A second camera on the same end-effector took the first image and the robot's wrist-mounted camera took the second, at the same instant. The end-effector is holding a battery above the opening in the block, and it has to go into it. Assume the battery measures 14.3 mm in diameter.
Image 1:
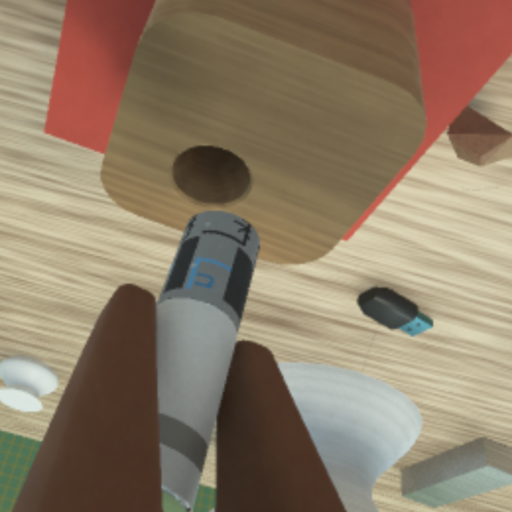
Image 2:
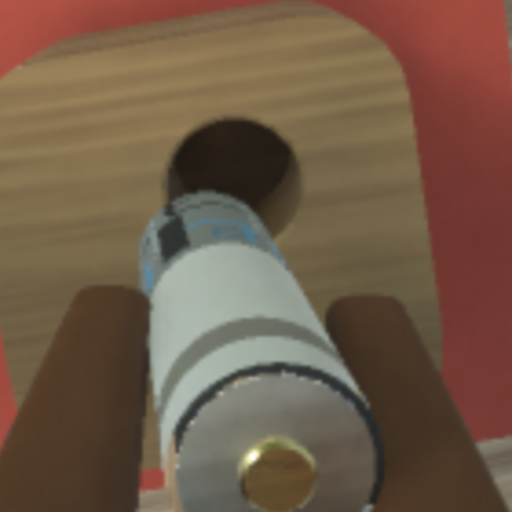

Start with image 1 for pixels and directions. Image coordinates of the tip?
(222, 237)

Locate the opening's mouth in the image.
(210, 178)

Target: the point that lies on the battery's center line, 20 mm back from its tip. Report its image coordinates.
(195, 321)

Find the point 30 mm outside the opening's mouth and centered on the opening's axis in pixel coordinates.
(184, 293)

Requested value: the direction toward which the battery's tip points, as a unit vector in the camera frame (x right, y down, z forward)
[0.29, -0.70, 0.65]

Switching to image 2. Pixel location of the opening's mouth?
(234, 186)

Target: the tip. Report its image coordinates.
(204, 256)

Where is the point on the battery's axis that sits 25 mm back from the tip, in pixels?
(231, 336)

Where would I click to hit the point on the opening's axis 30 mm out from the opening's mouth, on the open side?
(240, 254)

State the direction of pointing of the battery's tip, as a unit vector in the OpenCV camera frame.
[-0.07, -0.18, 0.98]

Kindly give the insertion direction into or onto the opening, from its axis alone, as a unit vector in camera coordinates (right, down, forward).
[0.03, -0.18, 0.98]

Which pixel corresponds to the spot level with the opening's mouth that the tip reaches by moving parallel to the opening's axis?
(205, 217)

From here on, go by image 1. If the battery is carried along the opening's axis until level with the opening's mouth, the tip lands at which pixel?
(234, 174)

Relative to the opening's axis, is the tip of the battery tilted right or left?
right

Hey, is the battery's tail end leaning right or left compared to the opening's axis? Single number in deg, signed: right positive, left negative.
-5

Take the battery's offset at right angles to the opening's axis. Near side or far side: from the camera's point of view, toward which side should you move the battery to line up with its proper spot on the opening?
Far side

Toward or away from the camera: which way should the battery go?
Away from the camera

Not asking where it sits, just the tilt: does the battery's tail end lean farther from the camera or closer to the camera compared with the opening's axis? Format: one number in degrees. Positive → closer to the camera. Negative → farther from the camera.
2

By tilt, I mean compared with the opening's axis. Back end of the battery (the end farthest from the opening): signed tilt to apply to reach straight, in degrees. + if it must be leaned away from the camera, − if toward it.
2°
